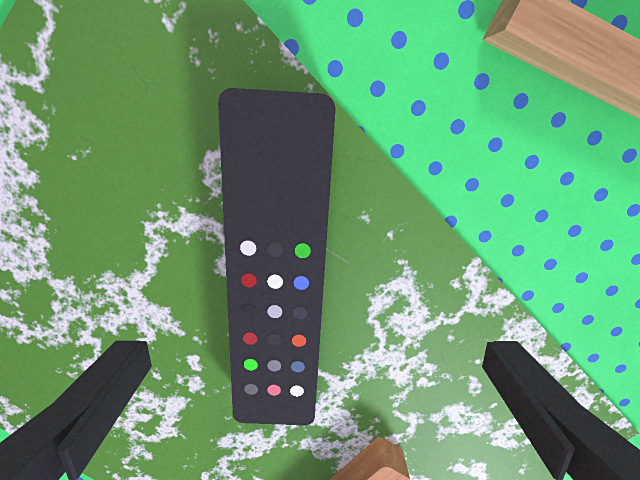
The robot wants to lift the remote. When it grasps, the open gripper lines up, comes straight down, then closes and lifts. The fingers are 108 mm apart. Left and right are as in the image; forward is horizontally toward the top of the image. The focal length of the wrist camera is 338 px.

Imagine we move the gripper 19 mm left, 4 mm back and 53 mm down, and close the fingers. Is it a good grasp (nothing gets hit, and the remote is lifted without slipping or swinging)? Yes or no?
Yes

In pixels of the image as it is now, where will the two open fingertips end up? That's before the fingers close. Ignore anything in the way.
(164, 286) and (392, 286)

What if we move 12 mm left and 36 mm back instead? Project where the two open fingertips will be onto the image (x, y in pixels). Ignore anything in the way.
(134, 434) and (433, 434)

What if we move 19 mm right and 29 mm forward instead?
(197, 272) and (564, 273)

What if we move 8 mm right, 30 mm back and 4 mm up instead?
(182, 431) and (497, 431)

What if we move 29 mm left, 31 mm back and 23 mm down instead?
(117, 377) and (376, 377)
